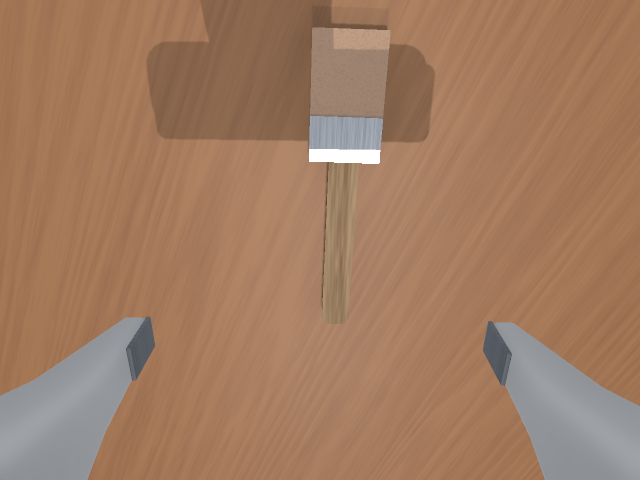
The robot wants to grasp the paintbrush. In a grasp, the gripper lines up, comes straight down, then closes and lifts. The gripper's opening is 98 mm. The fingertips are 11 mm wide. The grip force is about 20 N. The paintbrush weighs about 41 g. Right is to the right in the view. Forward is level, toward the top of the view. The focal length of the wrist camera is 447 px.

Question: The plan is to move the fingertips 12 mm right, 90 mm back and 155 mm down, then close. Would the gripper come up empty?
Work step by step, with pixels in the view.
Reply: Open fingertips: [267, 308] and [409, 309]
Their height above the table: 6 mm
Way in: clear.
The fingers overlap it by 6 mm from their tips.
Width at the pads: 16 mm
Once gripped, the pads press on it head-on.
Weight: about 41 g
Center of mass: [343, 166], 100 mm horizontally from the middle of where it's gripped
The pads can hold that.
Answer: No

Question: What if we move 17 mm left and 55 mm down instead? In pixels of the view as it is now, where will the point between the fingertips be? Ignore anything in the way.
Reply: [279, 253]

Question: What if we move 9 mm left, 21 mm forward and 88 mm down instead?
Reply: [300, 180]
